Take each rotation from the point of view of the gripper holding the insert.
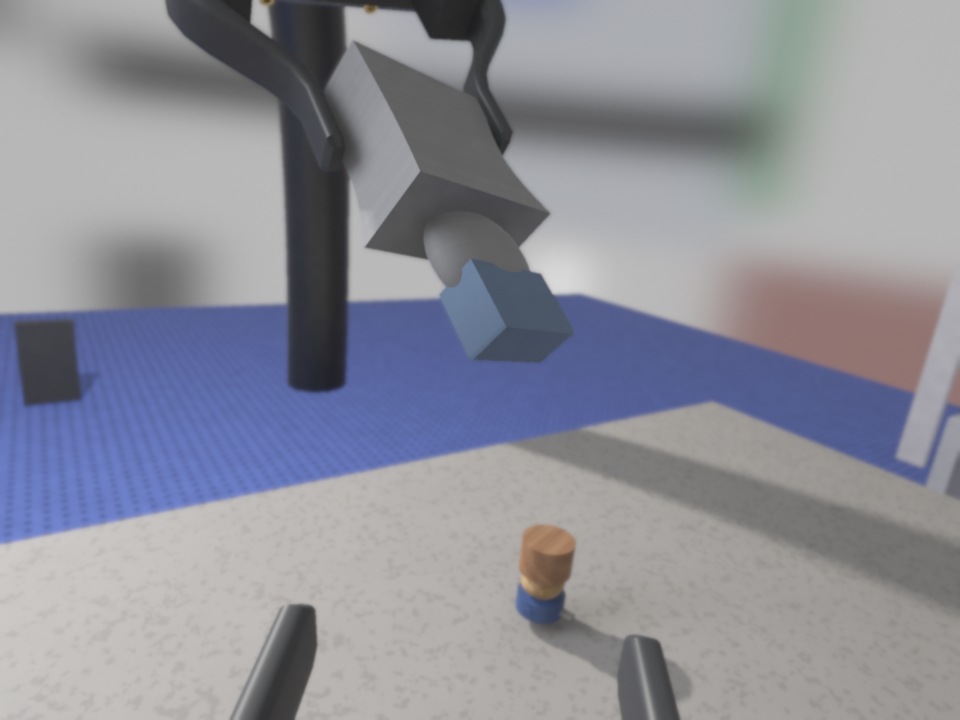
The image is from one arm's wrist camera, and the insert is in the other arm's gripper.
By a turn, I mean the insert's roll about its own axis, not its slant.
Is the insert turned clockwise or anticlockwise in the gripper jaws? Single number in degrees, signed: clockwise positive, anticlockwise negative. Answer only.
-20
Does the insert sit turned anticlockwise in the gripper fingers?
yes
